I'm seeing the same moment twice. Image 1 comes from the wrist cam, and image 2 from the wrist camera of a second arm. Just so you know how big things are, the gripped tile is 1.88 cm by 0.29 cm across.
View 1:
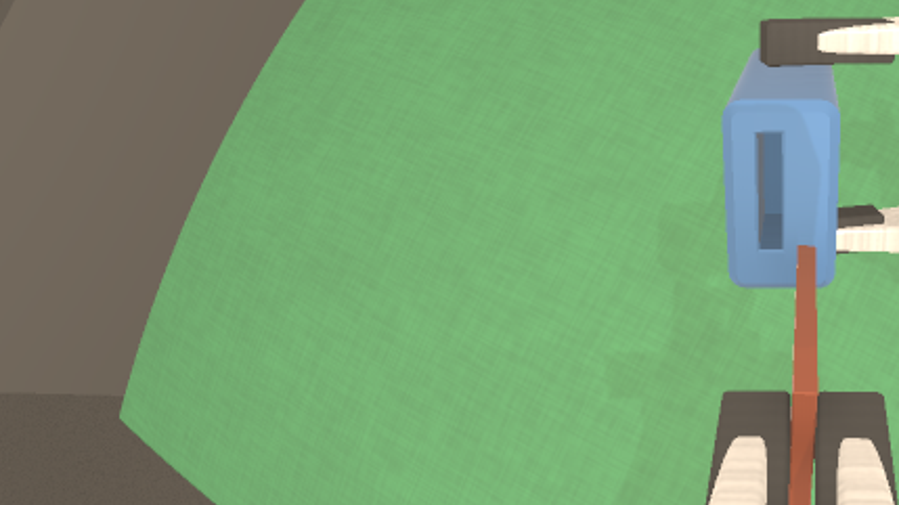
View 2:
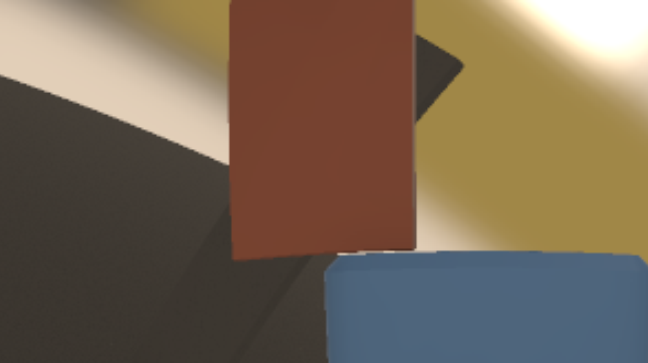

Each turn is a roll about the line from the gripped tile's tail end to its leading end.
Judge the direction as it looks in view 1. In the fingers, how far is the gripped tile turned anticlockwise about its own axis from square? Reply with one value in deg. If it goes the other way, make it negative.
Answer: -2
